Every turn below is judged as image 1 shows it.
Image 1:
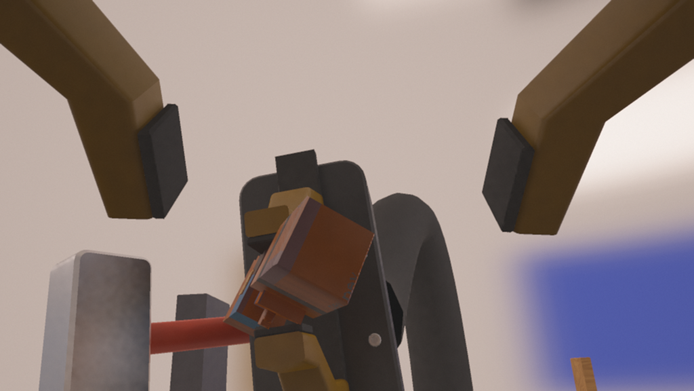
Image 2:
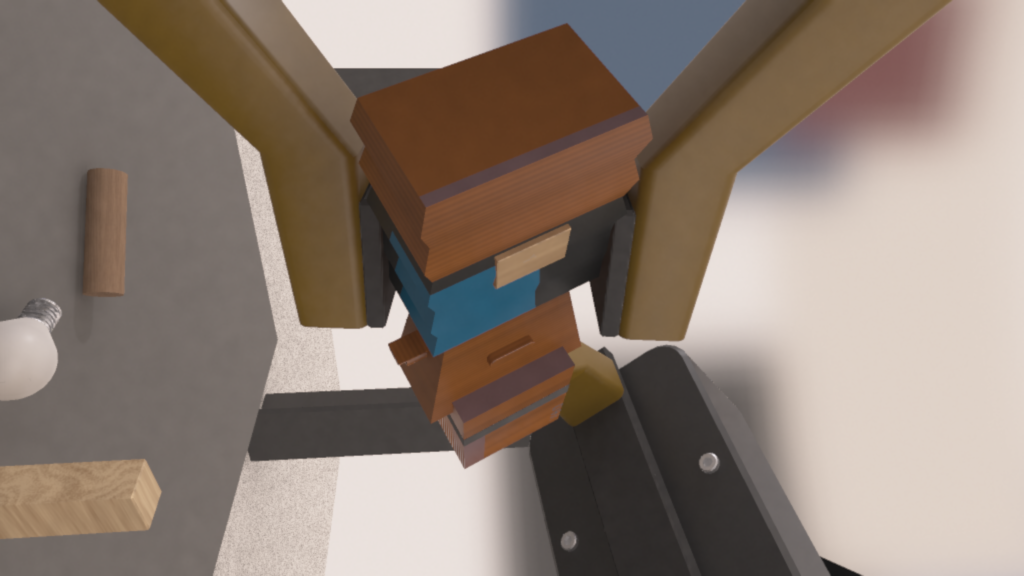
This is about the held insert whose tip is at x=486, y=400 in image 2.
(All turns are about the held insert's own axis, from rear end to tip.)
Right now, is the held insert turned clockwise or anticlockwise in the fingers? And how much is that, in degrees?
Clockwise, 31 degrees
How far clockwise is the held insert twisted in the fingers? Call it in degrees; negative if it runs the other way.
31
